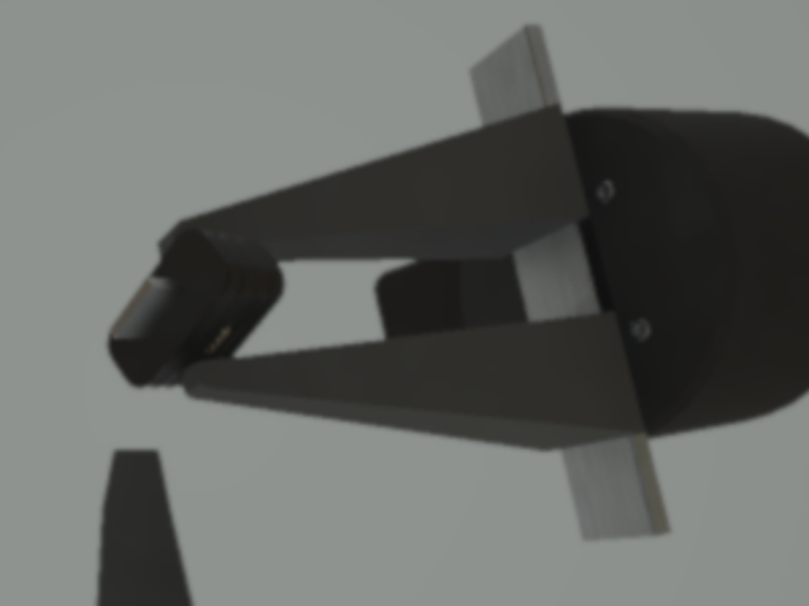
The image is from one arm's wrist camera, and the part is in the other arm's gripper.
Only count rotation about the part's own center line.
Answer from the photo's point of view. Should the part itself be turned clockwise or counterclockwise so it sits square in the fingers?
clockwise
